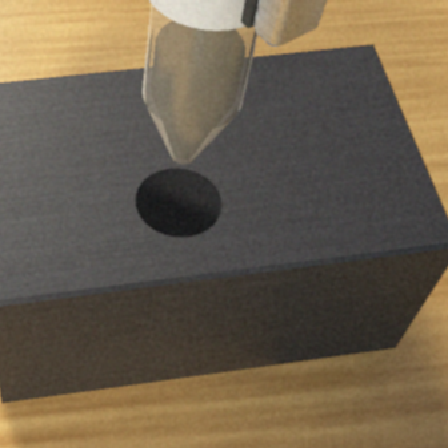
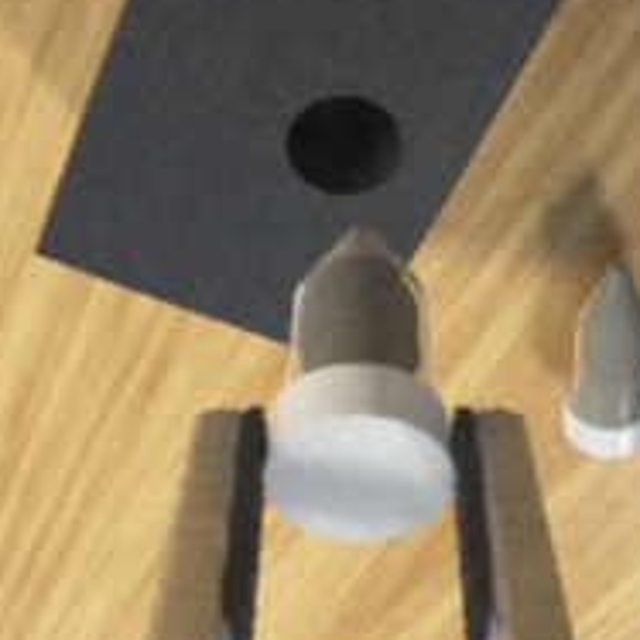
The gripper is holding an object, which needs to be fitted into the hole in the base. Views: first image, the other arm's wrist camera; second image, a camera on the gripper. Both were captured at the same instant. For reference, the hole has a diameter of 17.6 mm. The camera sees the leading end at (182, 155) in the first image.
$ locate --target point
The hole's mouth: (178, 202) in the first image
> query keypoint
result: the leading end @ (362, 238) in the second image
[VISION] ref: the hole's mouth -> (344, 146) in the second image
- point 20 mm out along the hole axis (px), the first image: (190, 132)
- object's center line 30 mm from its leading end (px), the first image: (204, 20)
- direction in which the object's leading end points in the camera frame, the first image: [-0.03, 0.47, 0.88]
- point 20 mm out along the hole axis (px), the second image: (342, 222)
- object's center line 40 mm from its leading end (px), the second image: (359, 449)
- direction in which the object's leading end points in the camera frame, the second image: [0.01, -0.47, 0.89]
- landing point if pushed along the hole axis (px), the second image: (362, 166)
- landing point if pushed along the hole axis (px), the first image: (172, 218)
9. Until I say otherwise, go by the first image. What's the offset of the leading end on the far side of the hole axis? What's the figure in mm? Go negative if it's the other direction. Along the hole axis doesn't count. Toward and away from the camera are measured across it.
-4.4
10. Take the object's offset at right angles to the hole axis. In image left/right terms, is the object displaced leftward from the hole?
Yes
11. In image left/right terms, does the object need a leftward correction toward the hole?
No
